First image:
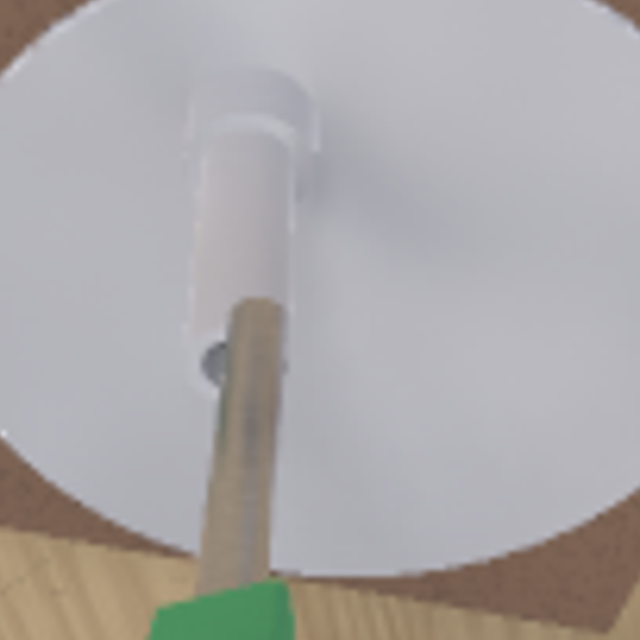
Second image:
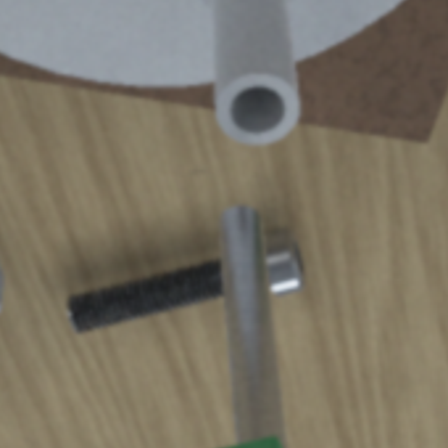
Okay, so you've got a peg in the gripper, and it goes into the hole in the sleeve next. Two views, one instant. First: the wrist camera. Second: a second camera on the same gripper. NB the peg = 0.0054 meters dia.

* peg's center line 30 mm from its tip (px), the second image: (258, 416)
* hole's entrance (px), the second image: (257, 110)
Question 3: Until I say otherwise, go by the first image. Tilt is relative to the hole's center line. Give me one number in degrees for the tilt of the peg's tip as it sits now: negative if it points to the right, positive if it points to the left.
-2°
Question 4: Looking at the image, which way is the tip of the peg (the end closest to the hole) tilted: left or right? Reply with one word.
right
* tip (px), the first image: (258, 321)
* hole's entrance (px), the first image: (235, 365)
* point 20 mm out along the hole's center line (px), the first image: (225, 527)
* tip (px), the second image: (240, 222)
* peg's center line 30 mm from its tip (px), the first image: (232, 575)
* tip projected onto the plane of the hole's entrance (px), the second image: (238, 189)
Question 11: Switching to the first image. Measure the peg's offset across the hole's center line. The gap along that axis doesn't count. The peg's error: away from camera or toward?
Toward the camera.
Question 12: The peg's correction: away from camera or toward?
Away from the camera.
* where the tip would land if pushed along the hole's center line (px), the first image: (261, 272)
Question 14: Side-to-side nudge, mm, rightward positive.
-1.9 mm
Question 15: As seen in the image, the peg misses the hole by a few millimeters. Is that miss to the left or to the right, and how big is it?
To the right, 1.9 mm
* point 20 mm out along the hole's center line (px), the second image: (266, 220)
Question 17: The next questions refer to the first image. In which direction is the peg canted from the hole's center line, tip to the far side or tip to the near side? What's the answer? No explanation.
far side
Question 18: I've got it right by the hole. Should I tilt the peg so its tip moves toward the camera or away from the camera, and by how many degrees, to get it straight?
Tip toward the camera, 3°
